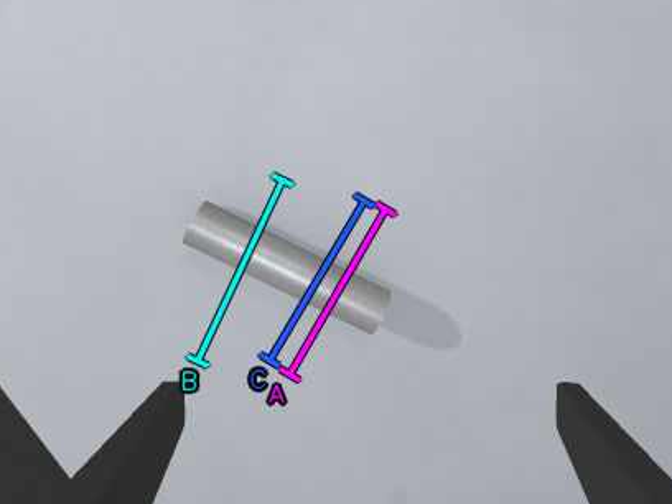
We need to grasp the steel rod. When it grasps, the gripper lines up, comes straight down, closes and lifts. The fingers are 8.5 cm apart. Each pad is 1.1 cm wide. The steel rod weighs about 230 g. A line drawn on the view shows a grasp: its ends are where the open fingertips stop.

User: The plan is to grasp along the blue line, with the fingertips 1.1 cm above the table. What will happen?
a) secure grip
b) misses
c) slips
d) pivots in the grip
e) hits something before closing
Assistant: a
